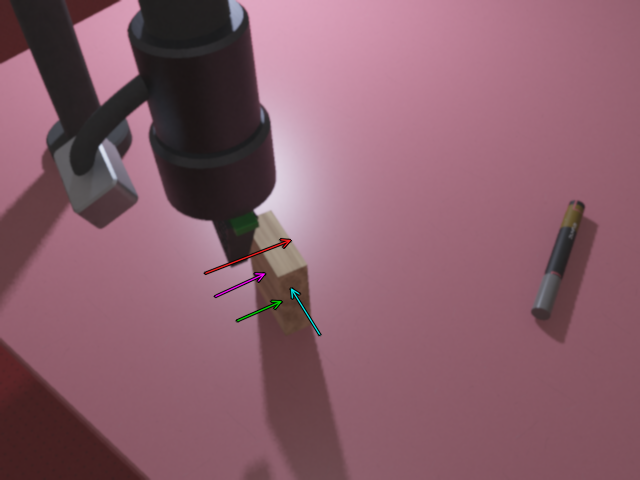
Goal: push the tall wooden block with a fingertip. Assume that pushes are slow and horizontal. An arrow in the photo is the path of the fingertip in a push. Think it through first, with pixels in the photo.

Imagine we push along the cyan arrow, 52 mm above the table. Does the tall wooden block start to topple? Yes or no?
Center of mass: (278, 274)
Path: (319, 334) to (291, 289)
The push is 52 mm up, and the edge of the base is 33 mm past the center of mass.
Tipping takes table friction over about 0.6, and most tables have less.
Answer: No
